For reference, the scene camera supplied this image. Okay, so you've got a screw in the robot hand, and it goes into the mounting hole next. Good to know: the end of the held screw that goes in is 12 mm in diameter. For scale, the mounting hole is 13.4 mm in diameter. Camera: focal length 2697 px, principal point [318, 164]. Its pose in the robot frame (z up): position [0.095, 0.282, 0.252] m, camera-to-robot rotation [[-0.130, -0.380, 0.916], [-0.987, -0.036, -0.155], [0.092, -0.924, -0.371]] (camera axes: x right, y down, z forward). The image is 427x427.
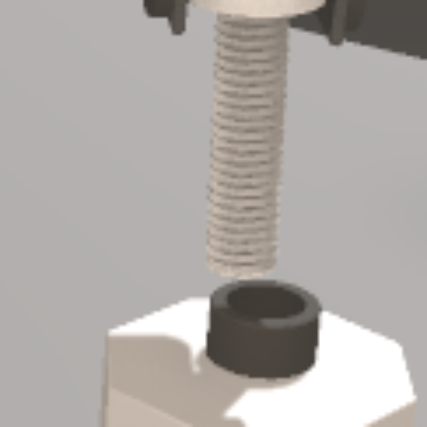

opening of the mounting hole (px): [266, 301]
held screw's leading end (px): [241, 264]
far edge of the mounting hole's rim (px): [267, 285]
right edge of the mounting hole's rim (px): [306, 305]
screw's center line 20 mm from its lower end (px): [246, 150]
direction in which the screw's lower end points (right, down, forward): [-0.06, 0.93, 0.37]
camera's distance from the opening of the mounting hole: 44.8 cm
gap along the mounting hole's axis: 8 mm
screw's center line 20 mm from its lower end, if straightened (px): [251, 151]
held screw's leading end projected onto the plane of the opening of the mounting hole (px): [237, 311]
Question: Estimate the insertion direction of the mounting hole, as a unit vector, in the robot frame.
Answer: [0.00, 0.00, -1.00]
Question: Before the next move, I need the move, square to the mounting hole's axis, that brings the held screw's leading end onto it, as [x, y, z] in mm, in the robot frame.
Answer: [4.1, -5.3, 0.0]
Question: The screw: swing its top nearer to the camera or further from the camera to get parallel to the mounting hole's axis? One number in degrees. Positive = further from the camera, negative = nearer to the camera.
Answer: 0
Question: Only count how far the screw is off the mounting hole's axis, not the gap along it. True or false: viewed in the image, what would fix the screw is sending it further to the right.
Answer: True
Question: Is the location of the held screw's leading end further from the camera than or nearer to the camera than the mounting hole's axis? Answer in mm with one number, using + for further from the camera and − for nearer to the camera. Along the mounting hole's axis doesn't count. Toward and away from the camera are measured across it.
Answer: -5
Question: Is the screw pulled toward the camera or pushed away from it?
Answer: pulled
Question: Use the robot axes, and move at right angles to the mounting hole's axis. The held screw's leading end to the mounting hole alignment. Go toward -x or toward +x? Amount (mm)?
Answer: 4 mm +x
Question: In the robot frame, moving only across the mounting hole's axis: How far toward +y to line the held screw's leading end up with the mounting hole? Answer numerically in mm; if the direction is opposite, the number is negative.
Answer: -5
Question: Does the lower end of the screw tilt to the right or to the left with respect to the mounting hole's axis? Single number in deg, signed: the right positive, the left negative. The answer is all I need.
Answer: 2
